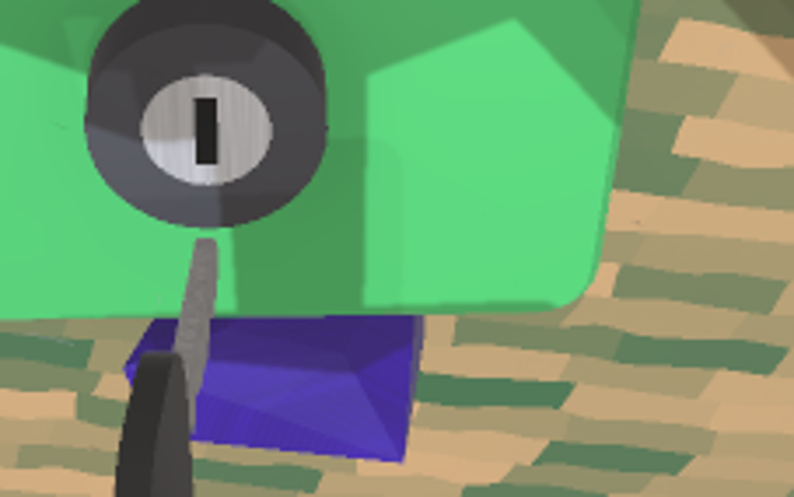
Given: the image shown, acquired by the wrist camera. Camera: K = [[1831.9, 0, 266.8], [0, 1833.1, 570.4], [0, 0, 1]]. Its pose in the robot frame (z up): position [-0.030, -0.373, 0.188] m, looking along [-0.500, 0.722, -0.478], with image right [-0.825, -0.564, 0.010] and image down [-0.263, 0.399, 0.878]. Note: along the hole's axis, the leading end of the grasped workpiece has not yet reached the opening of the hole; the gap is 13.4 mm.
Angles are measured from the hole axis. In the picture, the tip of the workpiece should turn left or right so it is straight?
left
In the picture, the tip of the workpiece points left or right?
right
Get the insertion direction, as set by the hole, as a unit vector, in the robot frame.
[-0.13, 0.18, -0.98]
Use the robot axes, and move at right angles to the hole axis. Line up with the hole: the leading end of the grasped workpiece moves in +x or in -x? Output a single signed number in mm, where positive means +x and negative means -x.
3.8
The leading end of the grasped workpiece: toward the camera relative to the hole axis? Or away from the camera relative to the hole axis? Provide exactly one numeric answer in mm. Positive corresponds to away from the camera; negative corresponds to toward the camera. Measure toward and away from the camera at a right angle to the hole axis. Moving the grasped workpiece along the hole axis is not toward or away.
6.3
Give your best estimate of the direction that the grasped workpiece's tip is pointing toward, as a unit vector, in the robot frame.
[-0.27, 0.26, -0.93]
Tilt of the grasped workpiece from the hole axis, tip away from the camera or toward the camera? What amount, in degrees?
away, 9 degrees
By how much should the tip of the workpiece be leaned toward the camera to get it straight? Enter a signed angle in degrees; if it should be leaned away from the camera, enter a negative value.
9°
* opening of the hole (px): (206, 131)
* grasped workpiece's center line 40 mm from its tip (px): (166, 485)
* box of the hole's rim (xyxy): [193, 97, 219, 164]
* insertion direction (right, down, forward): [-0.01, -0.75, 0.66]
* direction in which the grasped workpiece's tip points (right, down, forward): [0.07, -0.64, 0.77]
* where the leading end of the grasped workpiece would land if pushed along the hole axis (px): (211, 179)
